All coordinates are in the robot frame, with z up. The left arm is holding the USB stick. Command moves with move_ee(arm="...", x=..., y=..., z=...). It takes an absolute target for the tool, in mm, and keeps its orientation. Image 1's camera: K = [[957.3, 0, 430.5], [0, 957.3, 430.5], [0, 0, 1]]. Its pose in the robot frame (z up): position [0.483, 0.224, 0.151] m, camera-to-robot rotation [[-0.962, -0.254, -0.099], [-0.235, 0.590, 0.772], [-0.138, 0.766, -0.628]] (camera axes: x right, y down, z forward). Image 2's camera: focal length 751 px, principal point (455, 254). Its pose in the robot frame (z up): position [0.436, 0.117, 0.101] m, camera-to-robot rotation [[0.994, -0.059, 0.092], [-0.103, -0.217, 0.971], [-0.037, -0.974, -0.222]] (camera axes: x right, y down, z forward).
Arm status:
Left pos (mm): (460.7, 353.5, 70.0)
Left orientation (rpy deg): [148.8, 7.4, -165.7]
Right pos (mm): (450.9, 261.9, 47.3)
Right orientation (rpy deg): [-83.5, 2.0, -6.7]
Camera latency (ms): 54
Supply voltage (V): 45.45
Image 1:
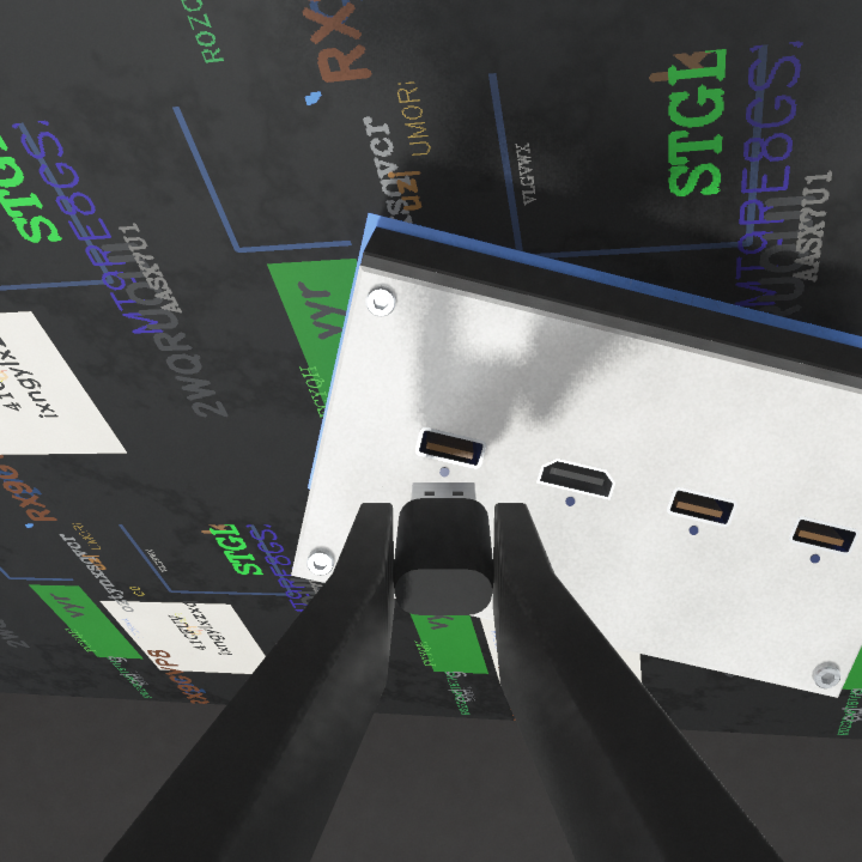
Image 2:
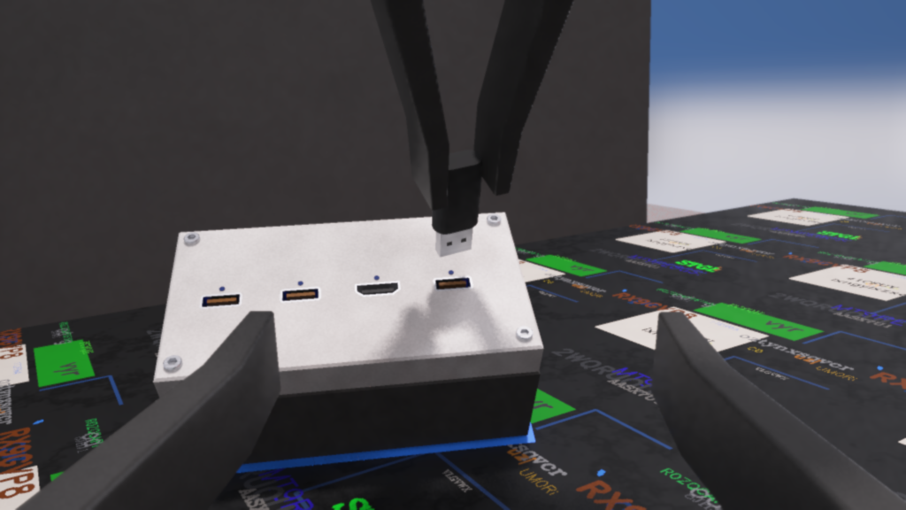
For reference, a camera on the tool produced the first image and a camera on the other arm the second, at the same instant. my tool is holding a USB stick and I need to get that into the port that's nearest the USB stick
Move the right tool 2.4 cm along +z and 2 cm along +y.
move_ee(arm="right", x=450.9, y=281.9, z=71.3)

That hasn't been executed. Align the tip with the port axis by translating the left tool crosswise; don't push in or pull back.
move_ee(arm="left", x=460.6, y=349.4, z=67.4)
